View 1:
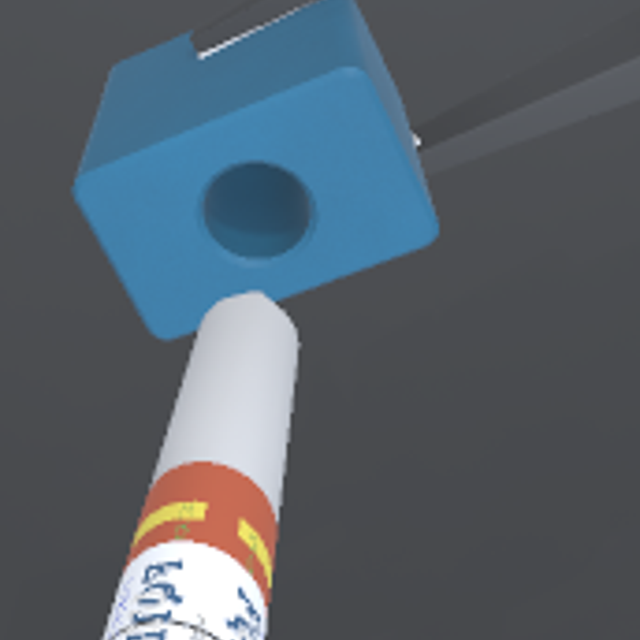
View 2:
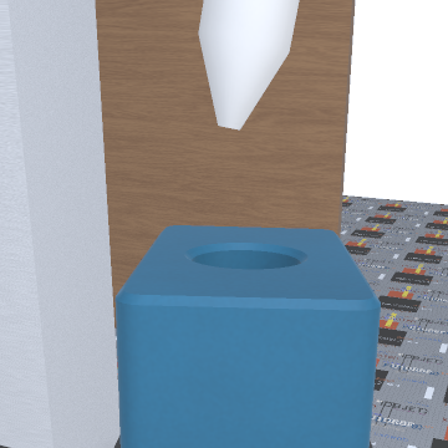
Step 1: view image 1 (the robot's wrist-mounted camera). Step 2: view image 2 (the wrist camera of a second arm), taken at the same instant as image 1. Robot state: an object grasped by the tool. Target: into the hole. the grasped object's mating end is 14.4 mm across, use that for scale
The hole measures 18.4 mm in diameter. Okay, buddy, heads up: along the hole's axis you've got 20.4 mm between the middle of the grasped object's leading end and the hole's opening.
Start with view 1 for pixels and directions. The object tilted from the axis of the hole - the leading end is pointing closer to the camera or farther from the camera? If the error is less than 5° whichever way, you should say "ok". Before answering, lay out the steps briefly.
If it were straight, the object would be seen about 33° from end-on
It's seen about 26° from end-on
Its back end leans 33 - 26 = 7° closer to the camera, so its leading end points farther from the camera
Answer: Farther

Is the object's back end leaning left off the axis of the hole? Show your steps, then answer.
Leading end at (256, 302)
50 mm back along its center line: (214, 501)
If it were straight, that would be at (256, 558)
The difference has a component of 41.9 px left
At about 9.01 px/mm, that's 41.9 / 9.01 = 4.7 mm
Its back end leans asin(4.7 / 50) = 5° that way, so its leading end points right
Answer: Yes

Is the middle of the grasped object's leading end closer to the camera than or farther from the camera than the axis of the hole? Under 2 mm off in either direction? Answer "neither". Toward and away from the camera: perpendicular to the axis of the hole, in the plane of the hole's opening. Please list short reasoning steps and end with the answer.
View 1: leading end at (256, 302), hole at (256, 215)
View 2: leading end at (229, 127), hole at (246, 254)
Let g be the gap along the axis, d the offset away from view 1's camera, and s the offset to the right in view 1
s ≈ 0.1 mm
In view 1 it looks 13.1 mm out along the axis: 0.49 g + 0.87 d = 13.1
In view 2 it looks 20.2 mm out along the axis: 0.98 g + 0.09 d - 0.19 s = 20.2
Solving: g = 20.3 mm, d = 3.6 mm
Answer: Farther

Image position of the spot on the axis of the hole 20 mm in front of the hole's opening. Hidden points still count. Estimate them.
(256, 280)

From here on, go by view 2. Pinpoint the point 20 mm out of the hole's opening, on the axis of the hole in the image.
(249, 131)

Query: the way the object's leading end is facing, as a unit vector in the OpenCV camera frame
[-0.19, 0.95, 0.26]

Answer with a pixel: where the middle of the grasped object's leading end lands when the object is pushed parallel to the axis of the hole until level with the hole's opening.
(227, 252)

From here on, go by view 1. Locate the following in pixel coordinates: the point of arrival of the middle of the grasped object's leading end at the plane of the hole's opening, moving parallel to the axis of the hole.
(256, 233)

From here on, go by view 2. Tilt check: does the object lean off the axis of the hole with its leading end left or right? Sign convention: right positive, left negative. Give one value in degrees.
-9

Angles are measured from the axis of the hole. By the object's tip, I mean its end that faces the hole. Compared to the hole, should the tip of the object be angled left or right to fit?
Right.
